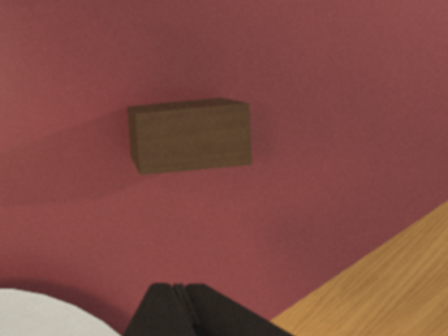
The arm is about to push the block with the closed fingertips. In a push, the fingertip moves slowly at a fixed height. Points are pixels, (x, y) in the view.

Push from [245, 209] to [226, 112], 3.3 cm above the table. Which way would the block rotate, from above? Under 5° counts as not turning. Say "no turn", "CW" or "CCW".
CCW
